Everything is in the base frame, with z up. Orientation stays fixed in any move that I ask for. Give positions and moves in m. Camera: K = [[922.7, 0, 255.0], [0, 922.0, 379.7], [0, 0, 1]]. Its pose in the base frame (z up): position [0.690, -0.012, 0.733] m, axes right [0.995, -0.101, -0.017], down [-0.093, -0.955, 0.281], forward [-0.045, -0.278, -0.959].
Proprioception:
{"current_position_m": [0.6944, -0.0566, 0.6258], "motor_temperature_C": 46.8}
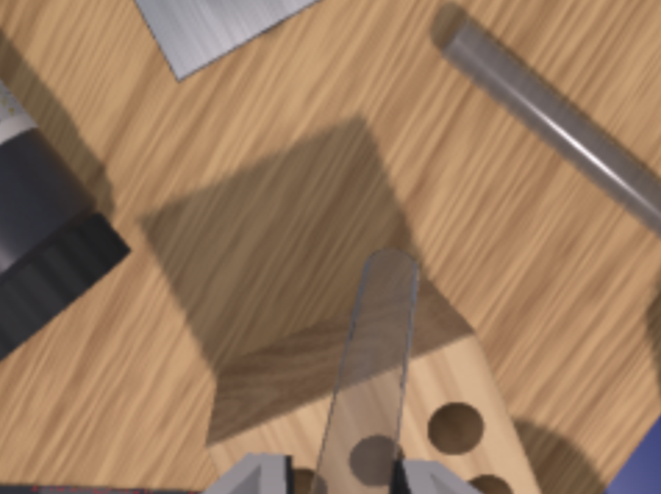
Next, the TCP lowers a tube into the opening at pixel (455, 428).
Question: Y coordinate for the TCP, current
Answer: -0.0566 m
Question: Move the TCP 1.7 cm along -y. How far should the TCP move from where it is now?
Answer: [0.0000, -0.0170, 0.0000]
